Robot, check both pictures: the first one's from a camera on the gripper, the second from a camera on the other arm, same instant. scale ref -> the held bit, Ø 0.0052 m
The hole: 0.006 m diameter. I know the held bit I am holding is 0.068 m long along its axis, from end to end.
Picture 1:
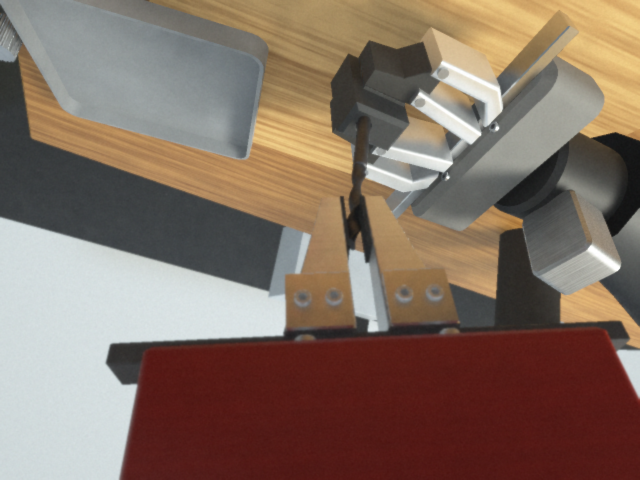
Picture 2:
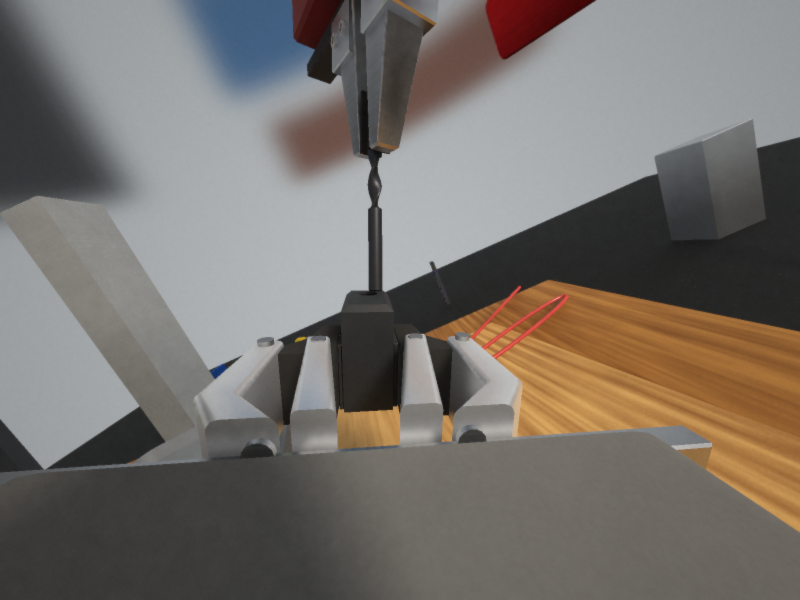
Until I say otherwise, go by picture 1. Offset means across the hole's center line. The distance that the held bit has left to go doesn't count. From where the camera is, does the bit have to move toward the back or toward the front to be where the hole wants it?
back
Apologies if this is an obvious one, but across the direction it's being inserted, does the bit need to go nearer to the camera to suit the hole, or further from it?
further
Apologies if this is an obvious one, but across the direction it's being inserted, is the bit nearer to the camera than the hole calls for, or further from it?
nearer
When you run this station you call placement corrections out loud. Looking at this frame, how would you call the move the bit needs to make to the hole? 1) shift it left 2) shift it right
1
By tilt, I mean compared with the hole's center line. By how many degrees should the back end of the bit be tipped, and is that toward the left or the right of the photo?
9°, toward the right.
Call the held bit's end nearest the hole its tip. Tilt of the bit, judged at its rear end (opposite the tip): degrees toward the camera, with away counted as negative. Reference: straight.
8°
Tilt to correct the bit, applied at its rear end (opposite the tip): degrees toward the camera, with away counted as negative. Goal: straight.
-8°
